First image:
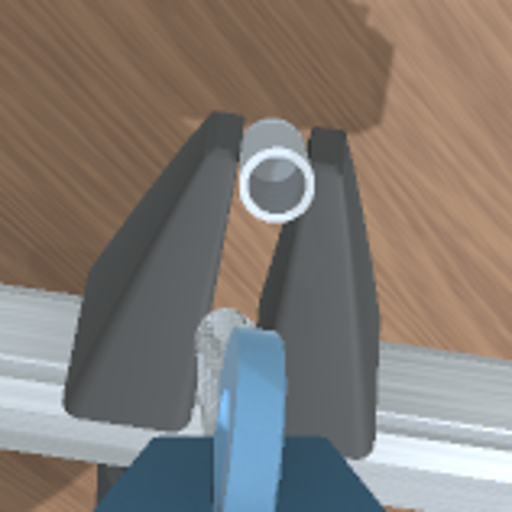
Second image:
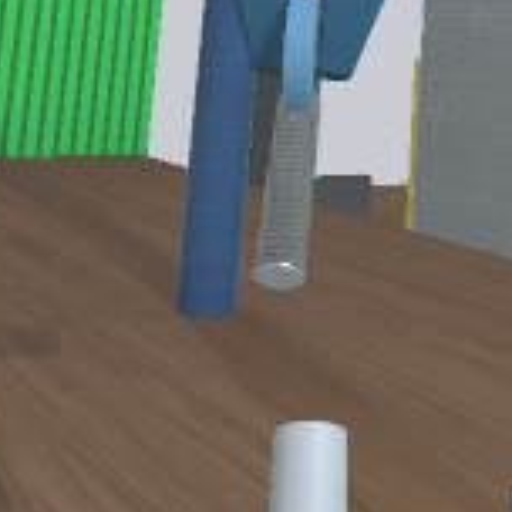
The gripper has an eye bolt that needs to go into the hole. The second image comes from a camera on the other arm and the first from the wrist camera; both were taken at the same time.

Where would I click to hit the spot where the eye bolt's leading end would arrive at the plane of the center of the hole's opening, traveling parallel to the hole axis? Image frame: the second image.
(271, 390)
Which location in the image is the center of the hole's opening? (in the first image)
(276, 185)
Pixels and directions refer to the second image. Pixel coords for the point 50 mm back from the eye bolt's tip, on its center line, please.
(308, 25)
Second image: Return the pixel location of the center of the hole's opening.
(310, 433)
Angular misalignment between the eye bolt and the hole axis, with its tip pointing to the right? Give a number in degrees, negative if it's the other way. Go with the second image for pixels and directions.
-3
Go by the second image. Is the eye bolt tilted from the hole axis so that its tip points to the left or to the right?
left
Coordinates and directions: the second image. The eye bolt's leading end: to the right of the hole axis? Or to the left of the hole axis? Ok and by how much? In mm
left, 6 mm
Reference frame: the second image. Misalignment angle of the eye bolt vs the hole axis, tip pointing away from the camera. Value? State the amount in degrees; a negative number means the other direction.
-1
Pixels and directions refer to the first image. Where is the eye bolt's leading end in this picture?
(225, 335)
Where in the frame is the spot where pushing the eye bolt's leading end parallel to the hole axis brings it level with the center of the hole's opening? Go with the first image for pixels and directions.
(226, 301)
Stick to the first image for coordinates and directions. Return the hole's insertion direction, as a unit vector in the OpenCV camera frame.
[0.00, -0.07, 1.00]
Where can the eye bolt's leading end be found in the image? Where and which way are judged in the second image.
(278, 278)
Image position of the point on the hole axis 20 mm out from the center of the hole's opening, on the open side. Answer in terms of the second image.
(315, 300)
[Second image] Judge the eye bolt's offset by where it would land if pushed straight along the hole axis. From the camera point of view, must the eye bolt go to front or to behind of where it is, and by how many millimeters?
To behind, 18 mm
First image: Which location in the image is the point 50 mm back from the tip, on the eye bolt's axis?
(246, 498)
